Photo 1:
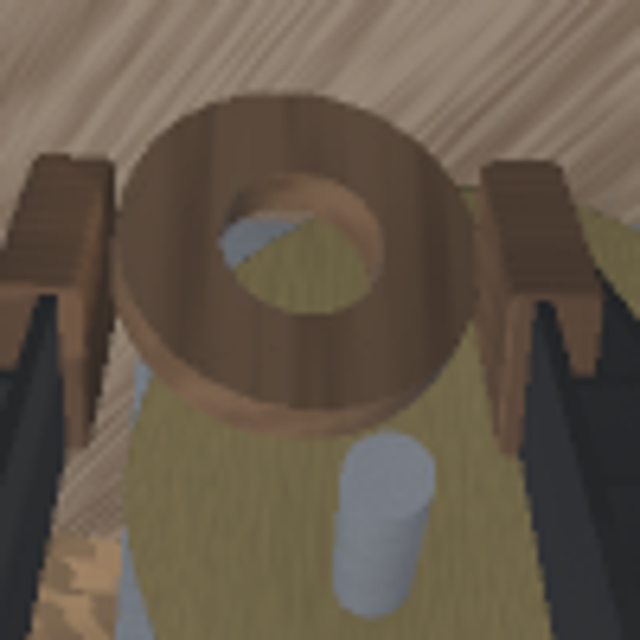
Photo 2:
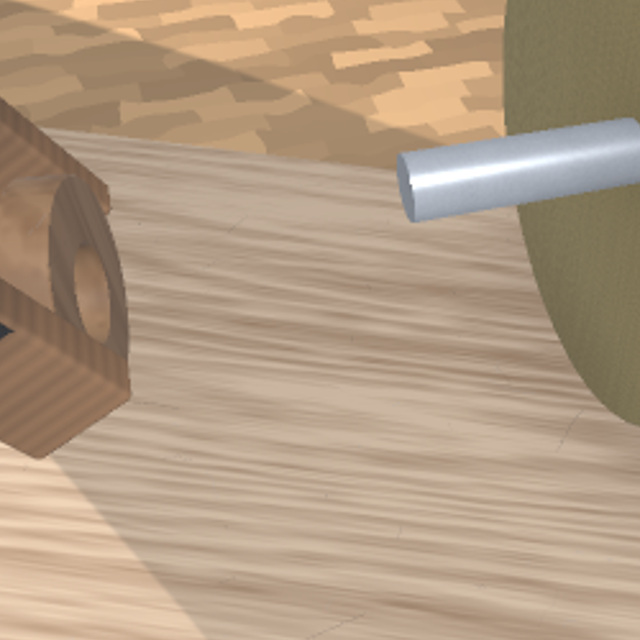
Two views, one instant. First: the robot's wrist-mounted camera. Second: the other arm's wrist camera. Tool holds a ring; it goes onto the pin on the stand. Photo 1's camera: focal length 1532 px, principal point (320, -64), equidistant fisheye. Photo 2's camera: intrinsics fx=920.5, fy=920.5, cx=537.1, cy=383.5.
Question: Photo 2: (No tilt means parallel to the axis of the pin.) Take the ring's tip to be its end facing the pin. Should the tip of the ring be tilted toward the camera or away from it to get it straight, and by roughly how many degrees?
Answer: Away from the camera, 9°
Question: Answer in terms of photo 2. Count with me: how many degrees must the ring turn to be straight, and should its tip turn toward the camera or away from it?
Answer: 9 degrees, away from the camera.
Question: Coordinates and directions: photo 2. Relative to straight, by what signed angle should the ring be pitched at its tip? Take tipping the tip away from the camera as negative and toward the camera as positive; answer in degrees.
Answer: -9°
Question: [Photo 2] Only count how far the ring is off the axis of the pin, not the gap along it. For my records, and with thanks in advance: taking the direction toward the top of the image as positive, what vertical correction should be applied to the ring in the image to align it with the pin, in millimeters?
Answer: +10 mm
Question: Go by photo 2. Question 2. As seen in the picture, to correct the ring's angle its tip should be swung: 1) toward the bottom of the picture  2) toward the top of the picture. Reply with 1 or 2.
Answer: 2
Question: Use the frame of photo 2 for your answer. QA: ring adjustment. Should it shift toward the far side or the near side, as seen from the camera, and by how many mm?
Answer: Far side, 12 mm
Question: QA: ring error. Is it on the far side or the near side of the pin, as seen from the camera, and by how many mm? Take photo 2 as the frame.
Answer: Near side, 12 mm
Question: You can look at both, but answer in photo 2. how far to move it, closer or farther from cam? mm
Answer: farther, 12 mm
